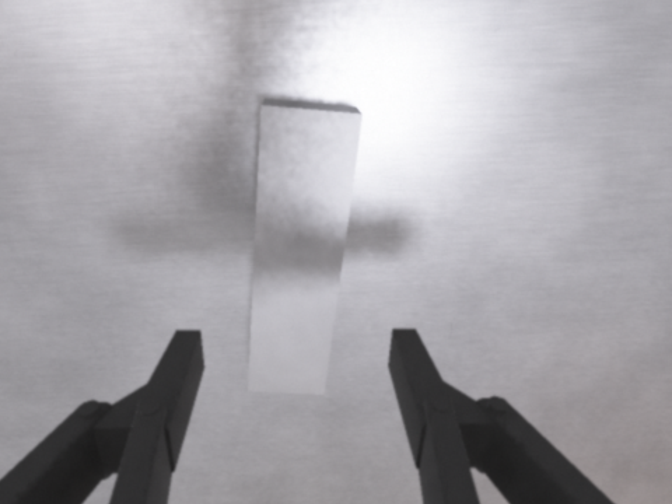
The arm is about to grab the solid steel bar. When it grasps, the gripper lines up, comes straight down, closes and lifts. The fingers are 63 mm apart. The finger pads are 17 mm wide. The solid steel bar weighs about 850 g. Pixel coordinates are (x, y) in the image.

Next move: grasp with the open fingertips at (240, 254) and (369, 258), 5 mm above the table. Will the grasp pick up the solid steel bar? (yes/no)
yes
